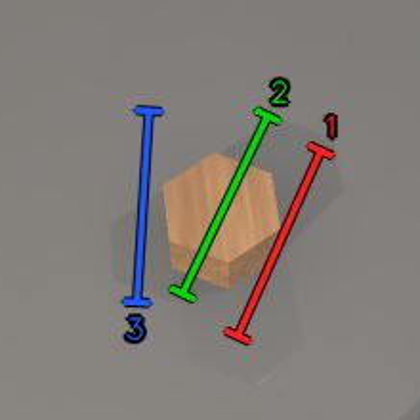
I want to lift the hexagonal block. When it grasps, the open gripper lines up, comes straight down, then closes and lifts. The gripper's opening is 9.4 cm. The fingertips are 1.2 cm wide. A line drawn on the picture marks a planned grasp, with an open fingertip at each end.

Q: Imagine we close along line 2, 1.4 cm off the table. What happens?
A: It's held firmly, and lifts cleanly.
